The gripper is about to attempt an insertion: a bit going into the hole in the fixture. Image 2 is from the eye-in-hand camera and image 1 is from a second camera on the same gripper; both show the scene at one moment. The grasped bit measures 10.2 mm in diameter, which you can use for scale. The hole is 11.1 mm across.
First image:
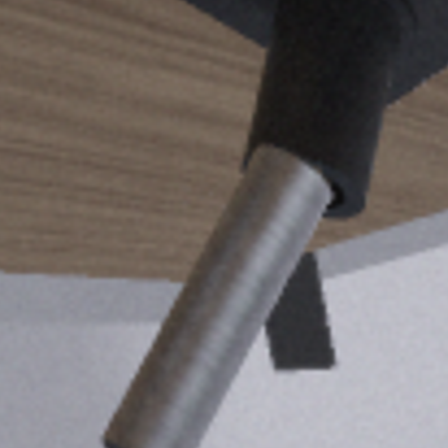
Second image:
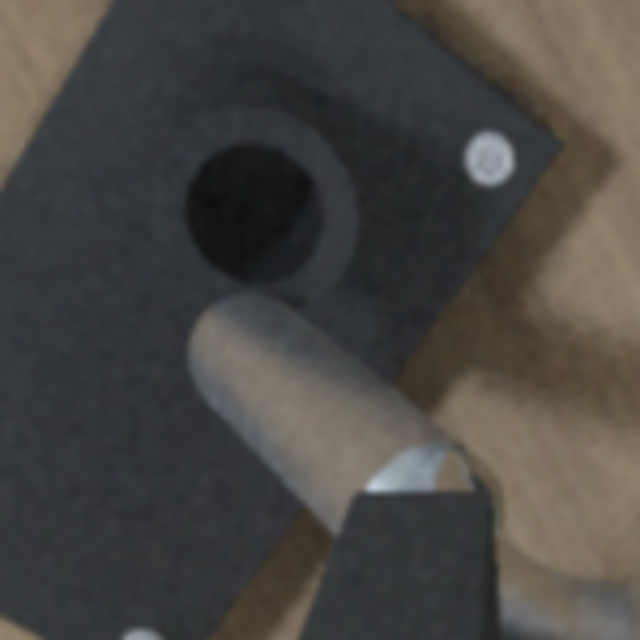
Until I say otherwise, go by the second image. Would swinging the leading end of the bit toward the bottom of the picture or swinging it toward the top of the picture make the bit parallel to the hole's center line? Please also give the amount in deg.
1° up
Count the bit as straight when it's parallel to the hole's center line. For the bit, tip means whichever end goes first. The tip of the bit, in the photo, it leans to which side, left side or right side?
left
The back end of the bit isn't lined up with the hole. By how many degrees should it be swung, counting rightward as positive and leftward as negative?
-16°
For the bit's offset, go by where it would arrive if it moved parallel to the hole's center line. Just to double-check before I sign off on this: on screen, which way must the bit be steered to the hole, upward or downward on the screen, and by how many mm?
Upward, 10.4 mm
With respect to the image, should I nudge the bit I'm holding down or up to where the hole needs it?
up
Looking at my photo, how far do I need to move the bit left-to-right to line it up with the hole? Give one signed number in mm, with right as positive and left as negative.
+1.9 mm
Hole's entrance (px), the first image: [304, 187]
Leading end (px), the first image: [298, 166]
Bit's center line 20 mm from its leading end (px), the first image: [222, 308]
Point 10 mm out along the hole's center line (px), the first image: [289, 259]
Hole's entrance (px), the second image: [255, 215]
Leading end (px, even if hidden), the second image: [246, 352]
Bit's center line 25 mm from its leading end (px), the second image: [347, 444]
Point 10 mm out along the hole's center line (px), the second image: [257, 245]
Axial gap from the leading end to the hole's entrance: 2.5 mm
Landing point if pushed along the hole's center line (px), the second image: [246, 343]
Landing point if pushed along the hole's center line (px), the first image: [302, 147]
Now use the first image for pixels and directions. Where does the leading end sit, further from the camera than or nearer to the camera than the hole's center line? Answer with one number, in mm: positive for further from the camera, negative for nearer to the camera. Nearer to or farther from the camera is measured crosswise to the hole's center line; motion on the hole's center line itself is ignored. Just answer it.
-10.5
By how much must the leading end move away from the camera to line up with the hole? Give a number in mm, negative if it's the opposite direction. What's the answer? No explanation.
10.5
